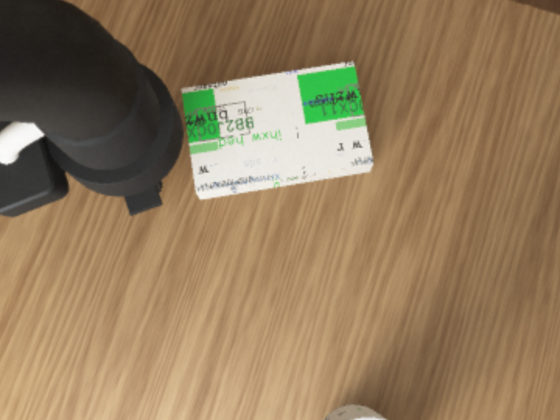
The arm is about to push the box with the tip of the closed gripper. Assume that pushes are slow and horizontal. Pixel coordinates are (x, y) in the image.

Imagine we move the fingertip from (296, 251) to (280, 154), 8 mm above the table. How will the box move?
It slides along with almost no turn.
